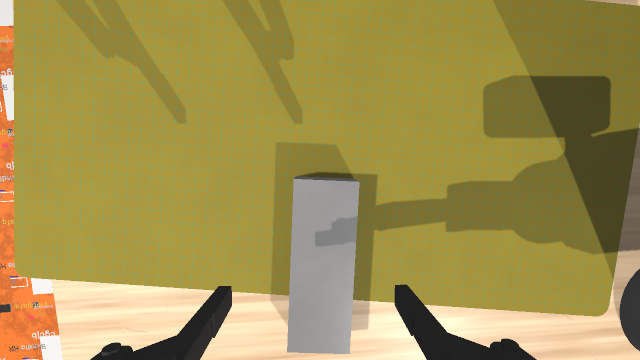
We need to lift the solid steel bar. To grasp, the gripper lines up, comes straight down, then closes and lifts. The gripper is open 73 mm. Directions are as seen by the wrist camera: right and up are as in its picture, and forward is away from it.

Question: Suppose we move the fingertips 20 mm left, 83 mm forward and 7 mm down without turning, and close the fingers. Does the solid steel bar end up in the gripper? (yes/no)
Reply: no

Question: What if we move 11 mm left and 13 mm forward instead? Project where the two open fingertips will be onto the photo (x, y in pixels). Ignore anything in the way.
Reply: [217, 285] and [366, 284]

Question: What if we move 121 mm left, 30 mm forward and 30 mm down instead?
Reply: [27, 328] and [162, 327]
